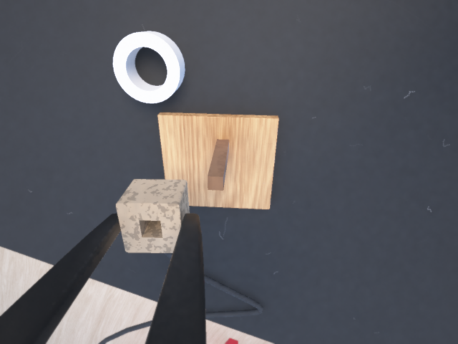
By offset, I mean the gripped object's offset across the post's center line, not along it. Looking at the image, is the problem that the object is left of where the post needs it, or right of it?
It's left of it.

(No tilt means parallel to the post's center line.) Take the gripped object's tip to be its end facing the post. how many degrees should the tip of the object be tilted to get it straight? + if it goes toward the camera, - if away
+3.6°

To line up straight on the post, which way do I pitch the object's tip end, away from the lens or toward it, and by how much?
Toward the lens, 3.6°

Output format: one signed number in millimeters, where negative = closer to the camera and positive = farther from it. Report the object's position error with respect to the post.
11

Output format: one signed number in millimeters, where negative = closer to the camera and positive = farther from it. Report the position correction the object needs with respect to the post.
-11

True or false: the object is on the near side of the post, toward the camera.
False
